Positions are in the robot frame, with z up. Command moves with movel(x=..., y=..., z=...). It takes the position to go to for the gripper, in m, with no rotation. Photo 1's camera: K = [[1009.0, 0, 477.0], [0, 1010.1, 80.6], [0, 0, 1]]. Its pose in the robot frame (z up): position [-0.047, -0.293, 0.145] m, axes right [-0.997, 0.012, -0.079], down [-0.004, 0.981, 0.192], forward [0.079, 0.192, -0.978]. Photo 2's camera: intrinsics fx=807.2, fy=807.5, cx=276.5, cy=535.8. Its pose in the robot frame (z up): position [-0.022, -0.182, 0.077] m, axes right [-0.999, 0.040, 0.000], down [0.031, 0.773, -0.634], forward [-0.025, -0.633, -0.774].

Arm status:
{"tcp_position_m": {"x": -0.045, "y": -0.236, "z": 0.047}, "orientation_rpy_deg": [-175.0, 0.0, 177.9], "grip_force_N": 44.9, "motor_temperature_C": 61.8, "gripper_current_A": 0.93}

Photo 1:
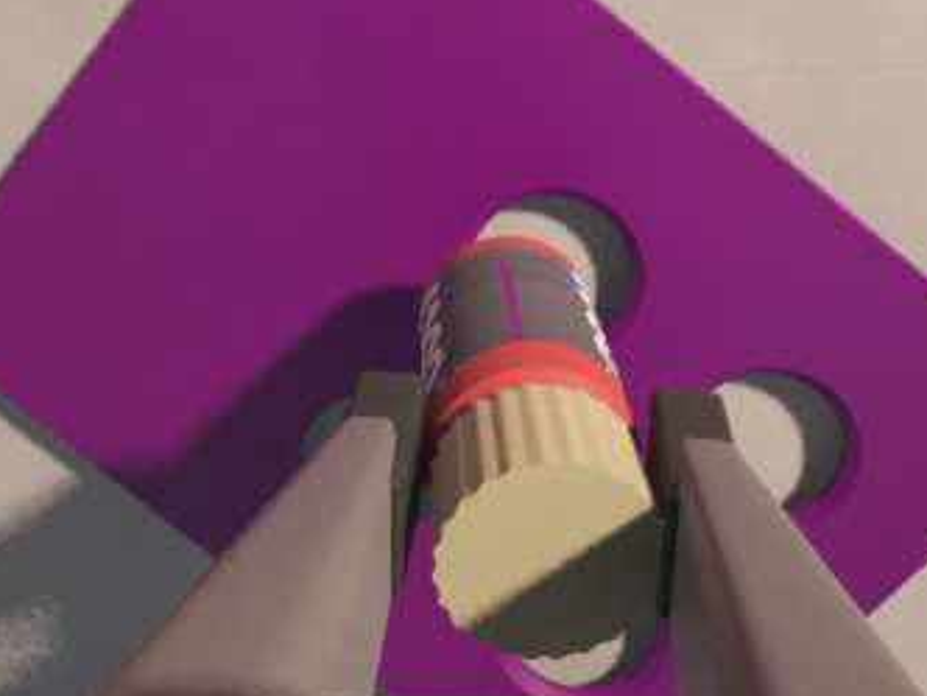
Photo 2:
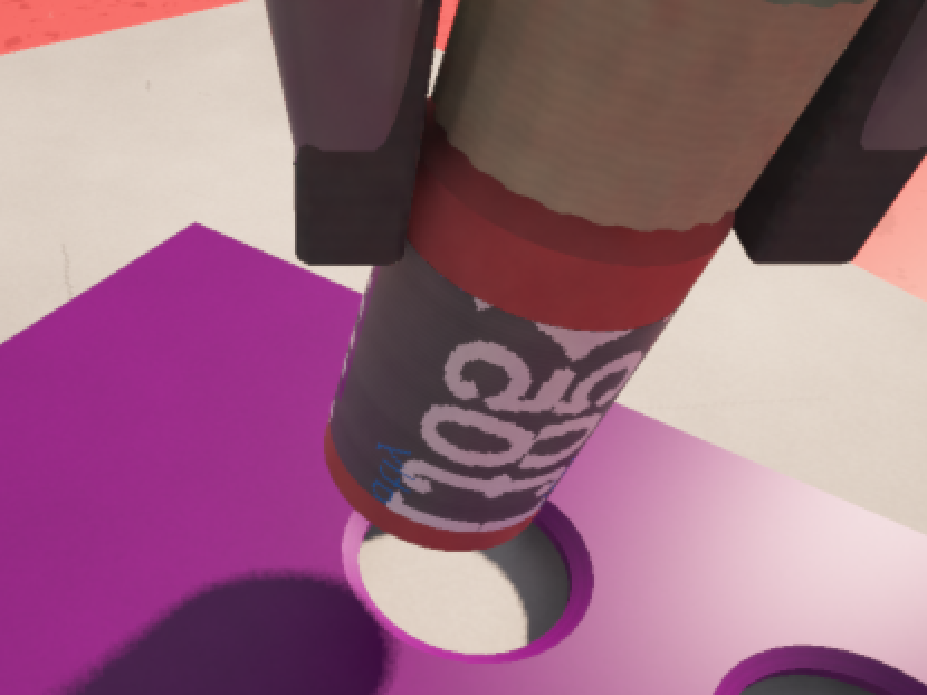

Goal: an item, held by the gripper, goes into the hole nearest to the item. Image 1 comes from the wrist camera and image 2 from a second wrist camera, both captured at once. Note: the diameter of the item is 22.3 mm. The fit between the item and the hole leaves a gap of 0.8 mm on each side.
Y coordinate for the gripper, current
-0.236 m
